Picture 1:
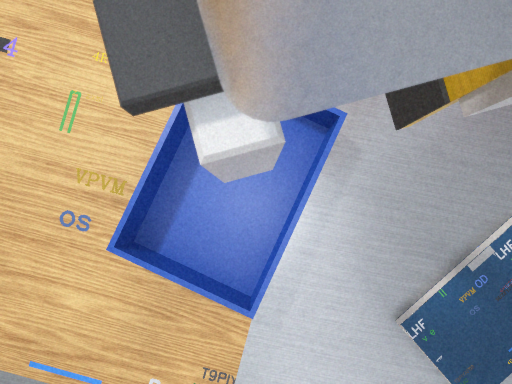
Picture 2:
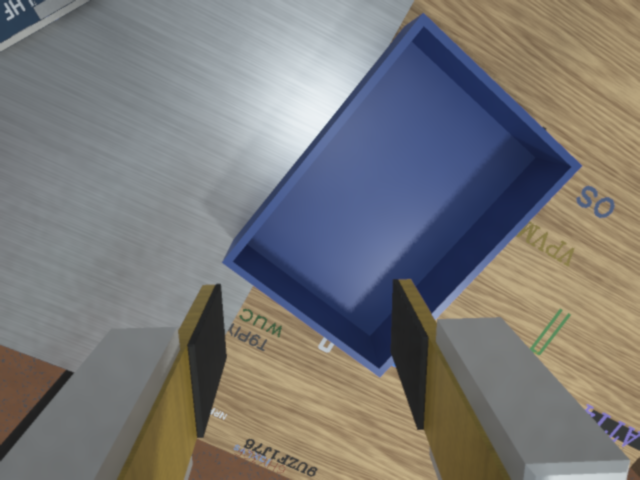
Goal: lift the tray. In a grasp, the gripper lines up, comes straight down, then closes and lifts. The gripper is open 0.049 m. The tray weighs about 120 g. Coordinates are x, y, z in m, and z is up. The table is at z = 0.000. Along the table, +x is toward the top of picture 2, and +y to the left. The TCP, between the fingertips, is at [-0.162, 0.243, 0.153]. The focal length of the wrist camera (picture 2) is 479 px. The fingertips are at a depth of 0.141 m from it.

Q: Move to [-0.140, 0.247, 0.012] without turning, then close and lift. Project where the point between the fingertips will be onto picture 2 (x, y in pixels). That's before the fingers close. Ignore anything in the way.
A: [297, 172]

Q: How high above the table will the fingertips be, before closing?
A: 0.012 m

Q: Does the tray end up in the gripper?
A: Yes

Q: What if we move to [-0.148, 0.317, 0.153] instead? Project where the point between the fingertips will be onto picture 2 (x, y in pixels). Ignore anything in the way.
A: [45, 276]

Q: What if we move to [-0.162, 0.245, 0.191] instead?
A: [302, 396]
